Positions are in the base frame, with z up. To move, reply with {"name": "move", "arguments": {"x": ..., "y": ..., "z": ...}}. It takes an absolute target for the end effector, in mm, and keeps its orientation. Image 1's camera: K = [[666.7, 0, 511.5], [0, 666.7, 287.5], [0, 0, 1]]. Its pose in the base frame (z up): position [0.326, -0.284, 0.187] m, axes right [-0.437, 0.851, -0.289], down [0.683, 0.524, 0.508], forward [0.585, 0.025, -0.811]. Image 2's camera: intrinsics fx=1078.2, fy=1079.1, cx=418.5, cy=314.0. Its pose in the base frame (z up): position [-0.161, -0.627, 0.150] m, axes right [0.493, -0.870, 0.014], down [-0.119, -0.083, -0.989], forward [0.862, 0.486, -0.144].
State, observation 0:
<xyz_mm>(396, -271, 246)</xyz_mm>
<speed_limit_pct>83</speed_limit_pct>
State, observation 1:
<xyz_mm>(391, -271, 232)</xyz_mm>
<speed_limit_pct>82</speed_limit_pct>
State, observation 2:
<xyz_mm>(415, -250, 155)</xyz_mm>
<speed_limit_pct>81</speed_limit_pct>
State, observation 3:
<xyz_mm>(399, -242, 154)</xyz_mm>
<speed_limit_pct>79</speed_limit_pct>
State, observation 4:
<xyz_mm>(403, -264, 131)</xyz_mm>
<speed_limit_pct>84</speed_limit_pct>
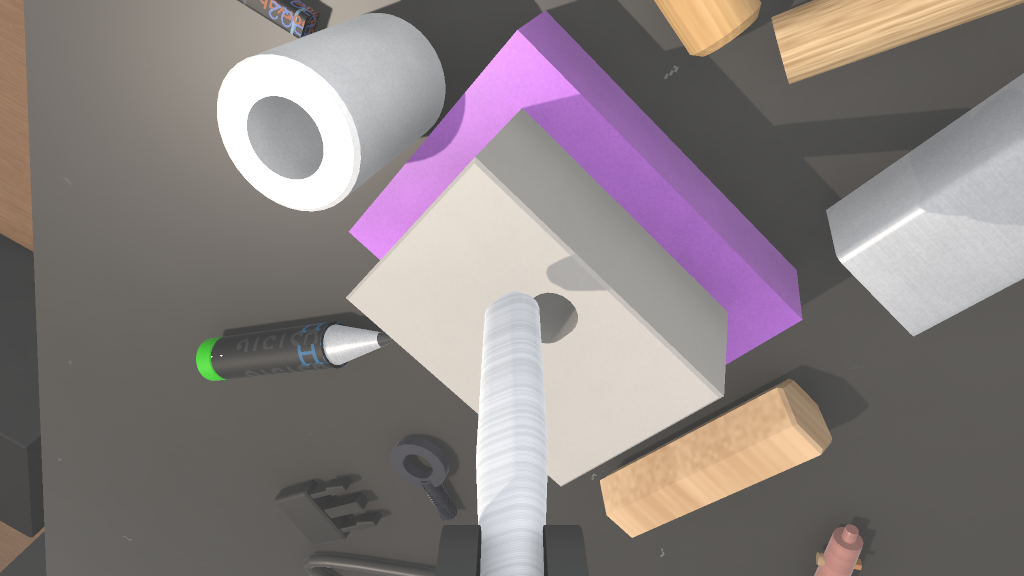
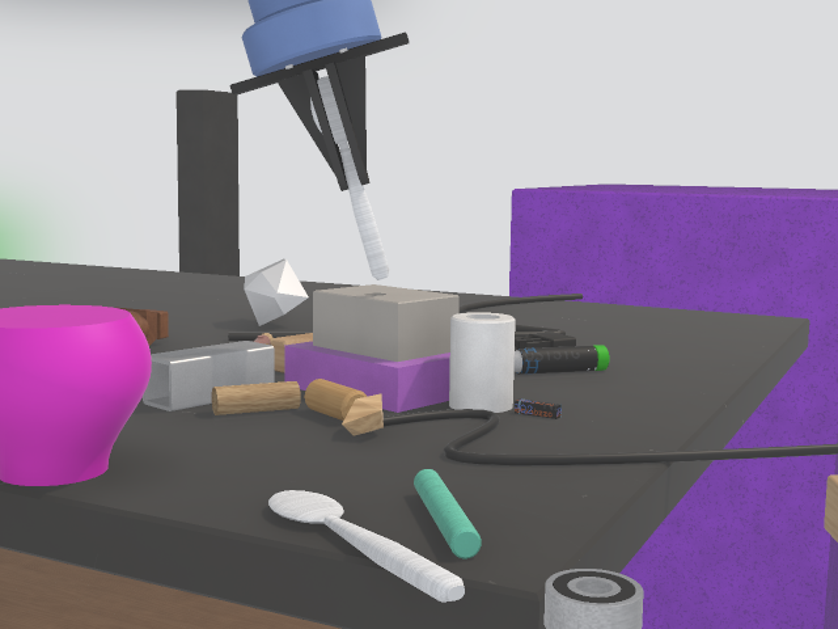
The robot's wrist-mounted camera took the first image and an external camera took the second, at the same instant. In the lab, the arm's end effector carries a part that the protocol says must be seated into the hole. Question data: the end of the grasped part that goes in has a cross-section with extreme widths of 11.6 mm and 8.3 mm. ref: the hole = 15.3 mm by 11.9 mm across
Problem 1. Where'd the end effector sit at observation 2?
(415, -250, 155)
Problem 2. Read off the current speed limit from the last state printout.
84%
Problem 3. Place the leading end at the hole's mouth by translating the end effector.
{"name": "move", "arguments": {"x": 410, "y": -255, "z": 120}}
